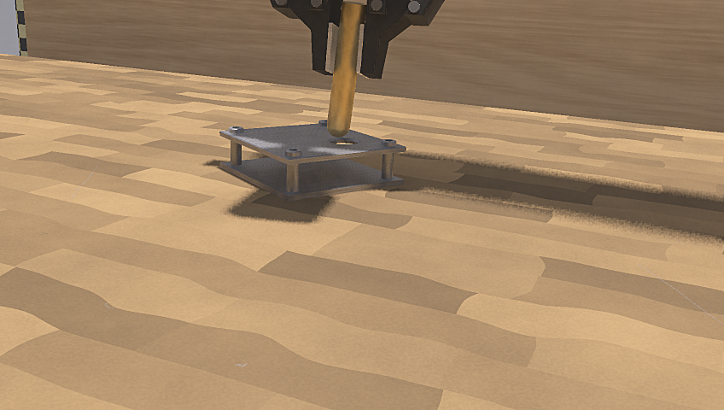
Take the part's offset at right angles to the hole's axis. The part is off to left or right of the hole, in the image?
Left
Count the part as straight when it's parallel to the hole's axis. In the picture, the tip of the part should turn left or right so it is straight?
right
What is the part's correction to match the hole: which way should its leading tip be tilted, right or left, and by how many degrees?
Right, 5 degrees
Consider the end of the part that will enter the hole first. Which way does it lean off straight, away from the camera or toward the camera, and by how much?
Away from the camera, 4°
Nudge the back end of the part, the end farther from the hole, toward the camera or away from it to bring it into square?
Away from it
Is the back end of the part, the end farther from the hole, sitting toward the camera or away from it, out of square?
Toward the camera
